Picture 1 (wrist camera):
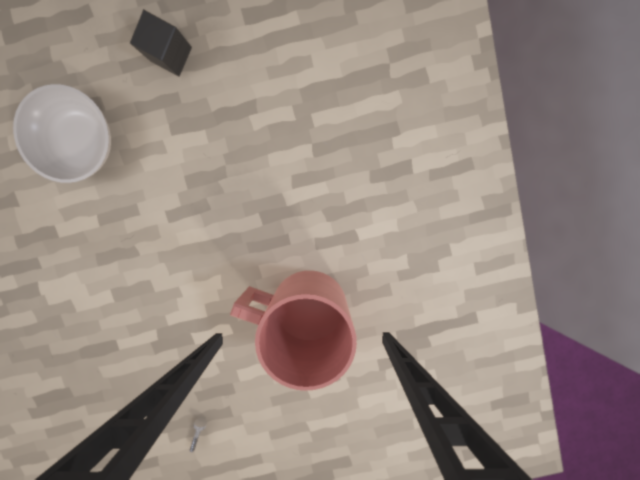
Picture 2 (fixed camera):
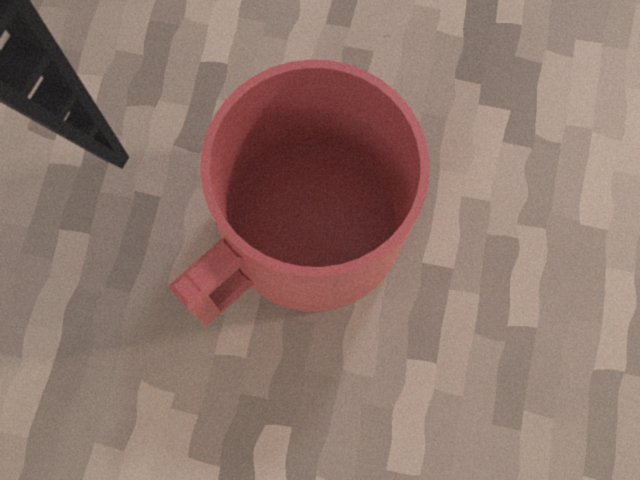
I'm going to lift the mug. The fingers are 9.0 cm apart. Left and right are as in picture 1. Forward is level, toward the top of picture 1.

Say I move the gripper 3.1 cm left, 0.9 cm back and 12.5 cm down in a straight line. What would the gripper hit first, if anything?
The mug
